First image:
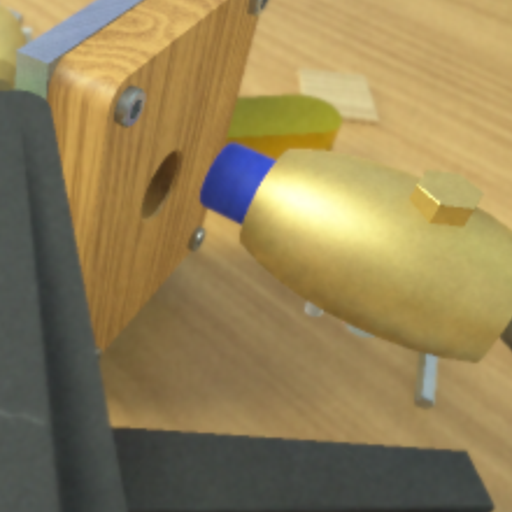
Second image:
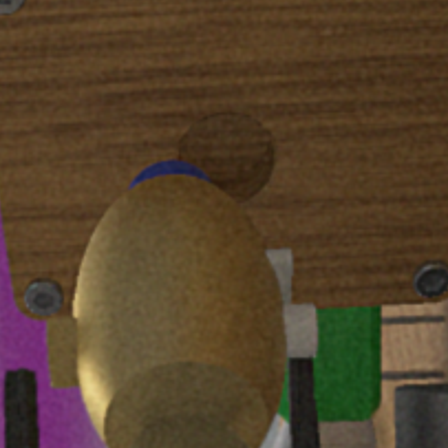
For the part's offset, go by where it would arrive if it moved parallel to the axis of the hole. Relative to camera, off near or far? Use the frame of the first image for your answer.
Near
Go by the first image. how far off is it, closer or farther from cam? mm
closer, 6 mm
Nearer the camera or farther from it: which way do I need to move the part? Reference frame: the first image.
Farther from it.
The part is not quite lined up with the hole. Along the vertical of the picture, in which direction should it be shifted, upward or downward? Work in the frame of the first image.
Downward
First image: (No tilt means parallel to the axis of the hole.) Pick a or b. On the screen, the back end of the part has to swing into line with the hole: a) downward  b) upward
b
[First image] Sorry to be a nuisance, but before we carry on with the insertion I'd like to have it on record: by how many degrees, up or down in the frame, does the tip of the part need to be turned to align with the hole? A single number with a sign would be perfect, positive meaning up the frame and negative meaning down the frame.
-2.0°
